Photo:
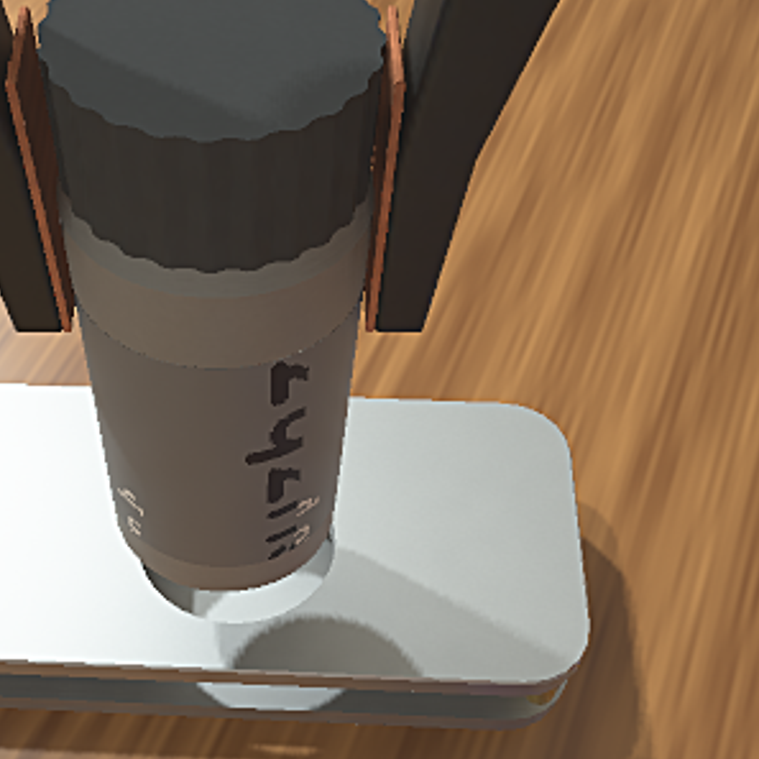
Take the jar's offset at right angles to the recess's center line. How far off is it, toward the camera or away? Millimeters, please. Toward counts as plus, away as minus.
+8 mm
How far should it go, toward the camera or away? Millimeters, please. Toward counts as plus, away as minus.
-8 mm
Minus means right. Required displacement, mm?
-2 mm
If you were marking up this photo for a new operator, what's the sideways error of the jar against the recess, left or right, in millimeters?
Left, 2 mm
